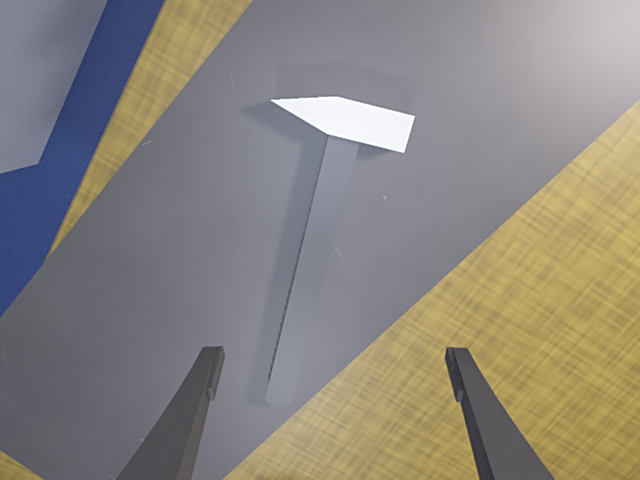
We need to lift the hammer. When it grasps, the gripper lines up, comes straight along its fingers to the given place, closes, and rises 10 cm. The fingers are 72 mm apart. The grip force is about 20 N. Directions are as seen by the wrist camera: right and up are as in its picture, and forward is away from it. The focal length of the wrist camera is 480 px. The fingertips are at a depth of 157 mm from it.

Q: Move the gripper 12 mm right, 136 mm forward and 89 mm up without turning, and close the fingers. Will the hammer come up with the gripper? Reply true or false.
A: false

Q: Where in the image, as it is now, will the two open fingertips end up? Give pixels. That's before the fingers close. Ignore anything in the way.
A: (288, 154) and (406, 154)

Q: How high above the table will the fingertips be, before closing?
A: 20 mm

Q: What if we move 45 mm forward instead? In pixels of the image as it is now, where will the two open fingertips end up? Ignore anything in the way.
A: (245, 326) and (417, 326)

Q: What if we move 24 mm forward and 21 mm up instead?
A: (237, 280) and (428, 280)
